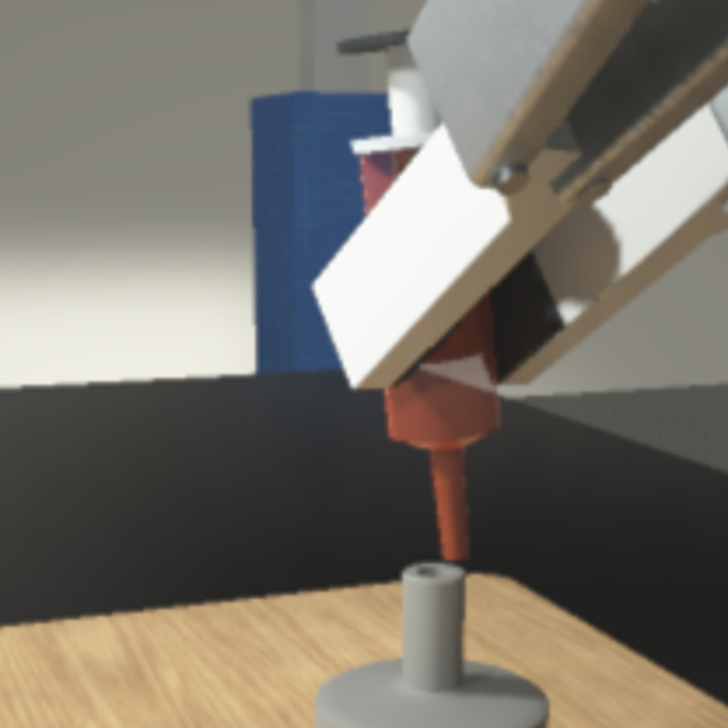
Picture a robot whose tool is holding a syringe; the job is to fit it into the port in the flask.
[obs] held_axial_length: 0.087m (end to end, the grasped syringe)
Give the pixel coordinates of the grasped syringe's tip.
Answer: (456, 555)
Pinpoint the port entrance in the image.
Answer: (434, 571)
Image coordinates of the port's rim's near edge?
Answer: (434, 577)
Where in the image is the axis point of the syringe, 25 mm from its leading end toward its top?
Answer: (443, 418)
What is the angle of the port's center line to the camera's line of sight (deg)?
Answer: 73
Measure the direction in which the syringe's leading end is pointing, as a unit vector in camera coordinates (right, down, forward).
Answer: [0.12, 0.94, 0.32]
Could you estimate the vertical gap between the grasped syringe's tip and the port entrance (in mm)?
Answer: 3.3
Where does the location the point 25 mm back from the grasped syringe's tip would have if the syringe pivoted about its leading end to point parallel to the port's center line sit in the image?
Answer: (460, 417)
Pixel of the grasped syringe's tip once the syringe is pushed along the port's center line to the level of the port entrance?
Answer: (455, 573)
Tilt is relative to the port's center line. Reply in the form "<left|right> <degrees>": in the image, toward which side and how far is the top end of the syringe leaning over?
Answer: left 7
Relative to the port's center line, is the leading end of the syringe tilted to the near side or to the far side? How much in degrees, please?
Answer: 2 degrees to the far side
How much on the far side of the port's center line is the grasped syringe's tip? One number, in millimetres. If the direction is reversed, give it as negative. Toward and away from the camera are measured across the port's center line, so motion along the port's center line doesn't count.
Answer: -0.9
